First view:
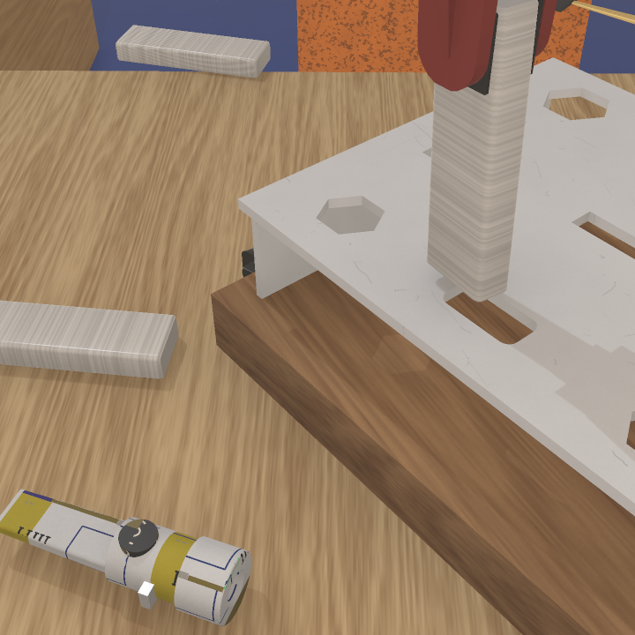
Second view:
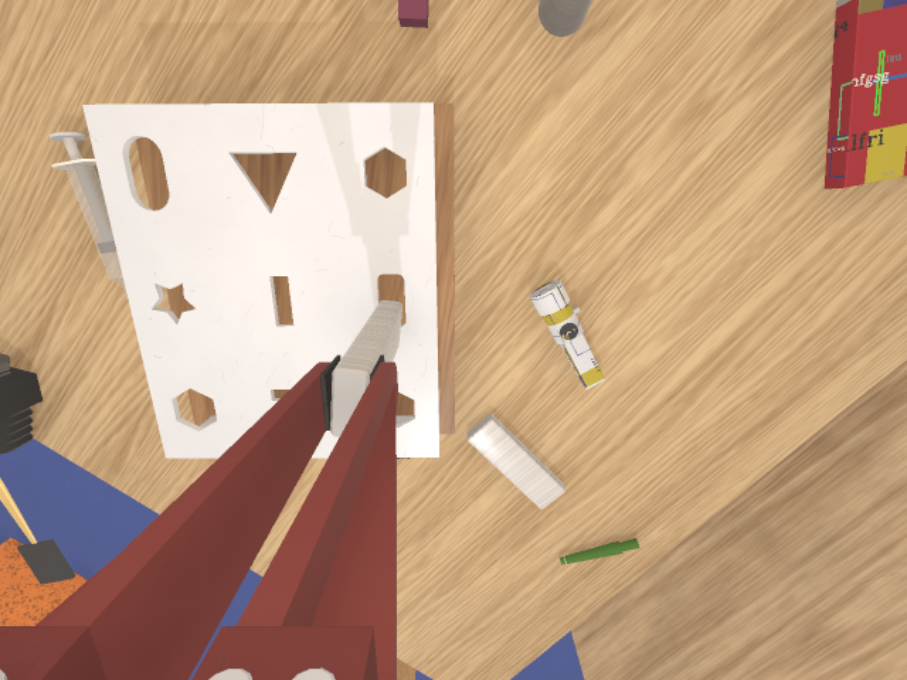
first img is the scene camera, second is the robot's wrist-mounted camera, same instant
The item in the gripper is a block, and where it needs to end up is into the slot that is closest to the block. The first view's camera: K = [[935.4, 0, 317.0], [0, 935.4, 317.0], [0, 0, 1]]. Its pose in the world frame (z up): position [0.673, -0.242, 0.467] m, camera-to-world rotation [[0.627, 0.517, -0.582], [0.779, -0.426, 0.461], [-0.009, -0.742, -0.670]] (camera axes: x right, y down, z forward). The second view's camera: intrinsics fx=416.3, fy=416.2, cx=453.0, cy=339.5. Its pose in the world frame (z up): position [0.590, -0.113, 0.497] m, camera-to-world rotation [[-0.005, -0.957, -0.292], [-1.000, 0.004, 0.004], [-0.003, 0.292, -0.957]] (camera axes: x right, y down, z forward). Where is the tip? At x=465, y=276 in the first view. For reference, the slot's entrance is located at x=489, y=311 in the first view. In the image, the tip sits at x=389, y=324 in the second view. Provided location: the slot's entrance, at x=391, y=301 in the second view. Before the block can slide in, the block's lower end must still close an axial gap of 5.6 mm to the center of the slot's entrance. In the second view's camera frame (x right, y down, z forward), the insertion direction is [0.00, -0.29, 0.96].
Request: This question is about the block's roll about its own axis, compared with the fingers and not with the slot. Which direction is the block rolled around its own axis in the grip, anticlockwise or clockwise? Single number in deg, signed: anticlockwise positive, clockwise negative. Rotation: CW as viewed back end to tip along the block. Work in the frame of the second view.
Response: -8
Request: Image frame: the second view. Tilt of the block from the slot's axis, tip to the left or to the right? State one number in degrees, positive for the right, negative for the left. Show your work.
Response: Tip at x=389, y=324
50 mm back along its center line: x=369, y=364
If it were straight, that would be at x=370, y=357
The difference has a component of 1.2 px to the left
At about 2.56 px/mm, that's 1.2 / 2.56 = 0.5 mm
Its back end leans asin(0.5 / 50) = 1° that way, so its tip points to the right
Final answer: 1
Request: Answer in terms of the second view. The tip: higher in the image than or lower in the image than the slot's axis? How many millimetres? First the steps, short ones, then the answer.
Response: Tip at x=389, y=324, slot at x=391, y=301
Gap along the axis ≈ 5.6 mm
Pushed straight in, it lands at x=391, y=321
Its miss has a component of 20.4 px toward the bottom of the picture
Scale that way ≈ 1.9 px/mm
Offset = 20.4 / 1.9 = 10.7 mm
Final answer: Lower, 10.7 mm
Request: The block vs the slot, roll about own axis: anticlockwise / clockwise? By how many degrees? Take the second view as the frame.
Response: Clockwise, 8 deg
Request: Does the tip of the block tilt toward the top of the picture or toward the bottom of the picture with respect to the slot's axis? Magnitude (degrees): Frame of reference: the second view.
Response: Up, 3 deg
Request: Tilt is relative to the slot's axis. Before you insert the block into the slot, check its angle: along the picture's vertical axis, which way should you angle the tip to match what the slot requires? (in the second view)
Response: Down
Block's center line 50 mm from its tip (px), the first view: x=477, y=118
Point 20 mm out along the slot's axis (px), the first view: x=497, y=256
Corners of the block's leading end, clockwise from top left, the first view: x=427, y=262, x=454, y=251, x=505, y=291, x=477, y=303
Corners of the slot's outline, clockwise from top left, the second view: x=376, y=274, x=404, y=274, x=406, y=327, x=379, y=327
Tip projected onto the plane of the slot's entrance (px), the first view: x=463, y=291
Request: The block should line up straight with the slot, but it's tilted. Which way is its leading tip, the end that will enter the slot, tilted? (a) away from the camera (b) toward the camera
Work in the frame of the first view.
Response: b
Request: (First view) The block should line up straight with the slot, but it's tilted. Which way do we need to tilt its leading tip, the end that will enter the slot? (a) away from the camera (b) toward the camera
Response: a
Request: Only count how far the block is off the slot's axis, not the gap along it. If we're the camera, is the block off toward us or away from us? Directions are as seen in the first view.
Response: away from us
